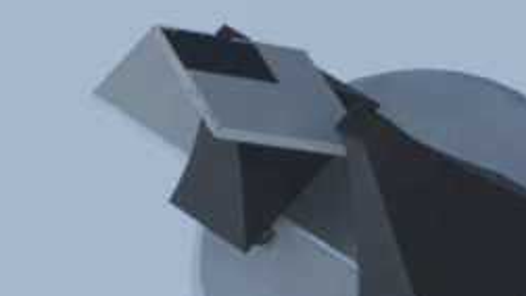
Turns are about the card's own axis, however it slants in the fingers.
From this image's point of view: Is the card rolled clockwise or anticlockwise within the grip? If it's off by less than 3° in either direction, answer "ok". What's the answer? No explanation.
Clockwise
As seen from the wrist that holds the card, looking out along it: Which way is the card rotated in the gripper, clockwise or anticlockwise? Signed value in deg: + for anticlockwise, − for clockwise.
19
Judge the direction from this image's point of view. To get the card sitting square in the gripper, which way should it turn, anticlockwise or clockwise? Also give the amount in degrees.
19° anticlockwise
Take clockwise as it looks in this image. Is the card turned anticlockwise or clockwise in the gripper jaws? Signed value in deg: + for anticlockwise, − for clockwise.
-19
